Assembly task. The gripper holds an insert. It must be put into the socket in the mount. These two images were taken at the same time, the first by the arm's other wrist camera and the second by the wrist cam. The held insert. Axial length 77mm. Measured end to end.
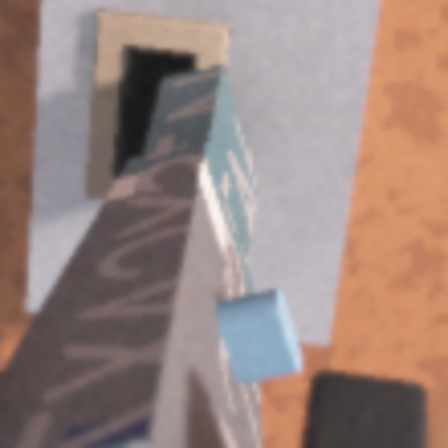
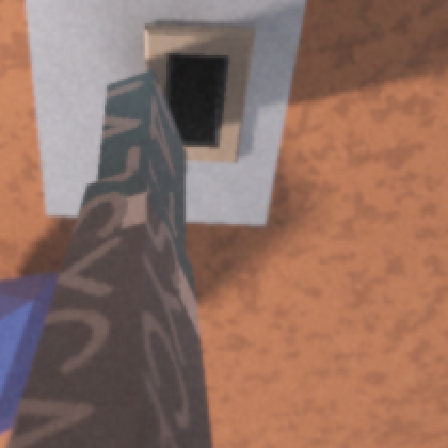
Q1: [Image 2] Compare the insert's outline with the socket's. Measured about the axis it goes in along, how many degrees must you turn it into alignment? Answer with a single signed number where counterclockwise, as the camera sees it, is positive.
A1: -22 degrees

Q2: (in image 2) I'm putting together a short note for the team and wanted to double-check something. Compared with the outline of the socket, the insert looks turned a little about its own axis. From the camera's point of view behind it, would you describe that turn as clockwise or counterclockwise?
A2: Counterclockwise

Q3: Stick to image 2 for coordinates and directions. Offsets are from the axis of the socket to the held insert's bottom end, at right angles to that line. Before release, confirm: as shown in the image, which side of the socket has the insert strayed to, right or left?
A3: Left

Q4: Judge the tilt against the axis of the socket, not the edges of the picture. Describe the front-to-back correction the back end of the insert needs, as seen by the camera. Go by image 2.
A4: Leaning away from the camera

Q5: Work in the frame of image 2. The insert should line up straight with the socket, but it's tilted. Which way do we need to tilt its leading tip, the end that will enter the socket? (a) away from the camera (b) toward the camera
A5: b
